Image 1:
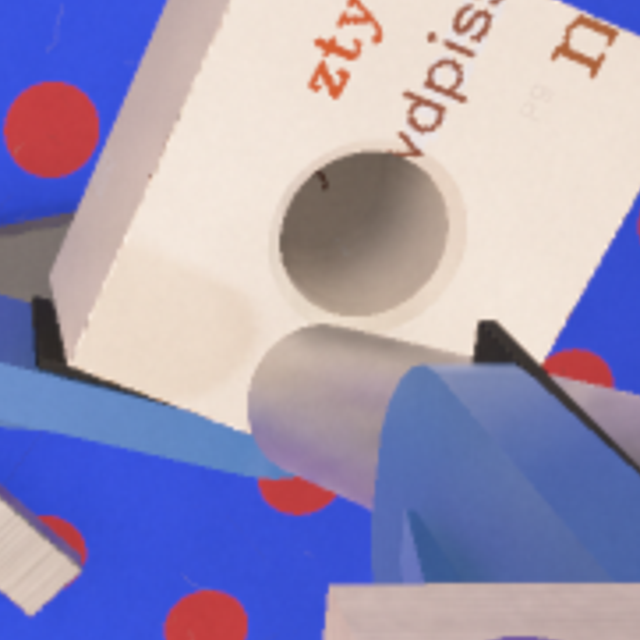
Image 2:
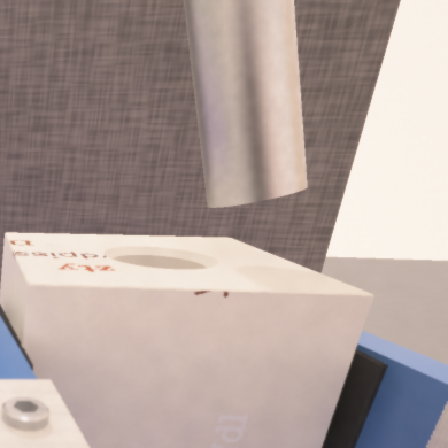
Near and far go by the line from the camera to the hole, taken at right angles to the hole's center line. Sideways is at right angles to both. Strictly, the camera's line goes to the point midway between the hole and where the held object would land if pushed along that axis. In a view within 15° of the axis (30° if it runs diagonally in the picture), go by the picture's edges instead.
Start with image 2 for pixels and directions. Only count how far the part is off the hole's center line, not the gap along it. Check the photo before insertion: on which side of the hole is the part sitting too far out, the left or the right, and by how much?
The right, 11 mm

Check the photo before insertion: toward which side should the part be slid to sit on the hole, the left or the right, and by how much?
The left, 11 mm

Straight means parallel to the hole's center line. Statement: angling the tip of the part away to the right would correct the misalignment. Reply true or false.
false

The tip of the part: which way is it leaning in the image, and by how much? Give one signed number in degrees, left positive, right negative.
-17°
